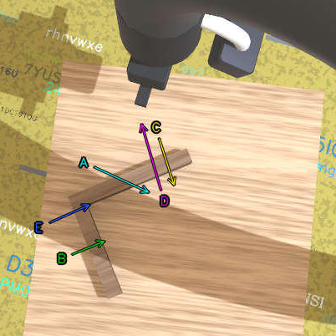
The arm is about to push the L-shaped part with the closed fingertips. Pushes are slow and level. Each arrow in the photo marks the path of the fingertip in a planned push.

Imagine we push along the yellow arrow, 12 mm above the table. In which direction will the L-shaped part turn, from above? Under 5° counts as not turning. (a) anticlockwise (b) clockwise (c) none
b
